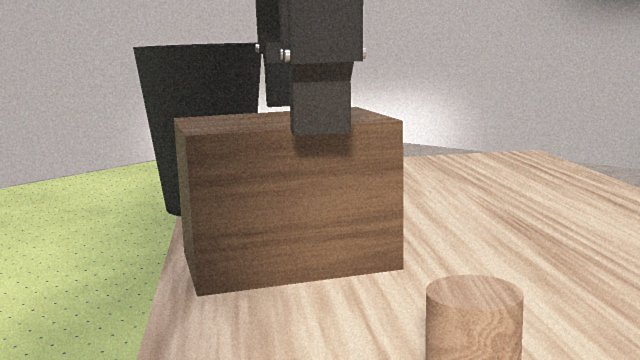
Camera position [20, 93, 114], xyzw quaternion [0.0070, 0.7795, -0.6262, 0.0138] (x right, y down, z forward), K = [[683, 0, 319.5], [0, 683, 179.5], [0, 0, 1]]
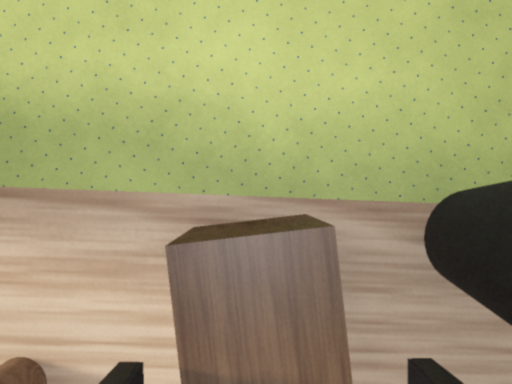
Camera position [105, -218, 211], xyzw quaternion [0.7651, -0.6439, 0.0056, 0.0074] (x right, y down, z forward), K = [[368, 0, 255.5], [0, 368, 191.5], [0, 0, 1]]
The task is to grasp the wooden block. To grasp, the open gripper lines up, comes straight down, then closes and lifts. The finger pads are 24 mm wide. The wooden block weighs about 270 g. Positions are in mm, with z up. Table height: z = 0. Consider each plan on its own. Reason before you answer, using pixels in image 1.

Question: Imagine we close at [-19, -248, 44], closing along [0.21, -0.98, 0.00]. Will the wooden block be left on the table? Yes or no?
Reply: Open fingertips: [376, 150] and [439, 188]
Their height above the table: 44 mm
Way in: clear.
The fingers overlap it by 28 mm from their tips.
They meet a corner or a slope.
That's too steep for friction to hold.
Answer: Yes

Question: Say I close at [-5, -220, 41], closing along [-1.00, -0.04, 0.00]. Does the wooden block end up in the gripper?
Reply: Open fingertips: [274, 189] and [486, 181]
Their height above the table: 41 mm
Way in: a finger hits the wooden block at [269, 129].
Answer: No.

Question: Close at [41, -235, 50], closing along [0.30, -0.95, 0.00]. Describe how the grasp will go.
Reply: Open fingertips: [262, 148] and [313, 184]
Their height above the table: 50 mm
Way in: clear.
The fingers overlap it by 22 mm from their tips.
Width at the pads: 64 mm
Once gripped, the pads press on it head-on.
Weight: about 270 g
Center of mass: [285, 191], 2 mm horizontally from the middle of where it's gripped
The pads can hold that.
Answer: It's held firmly, and lifts cleanly.
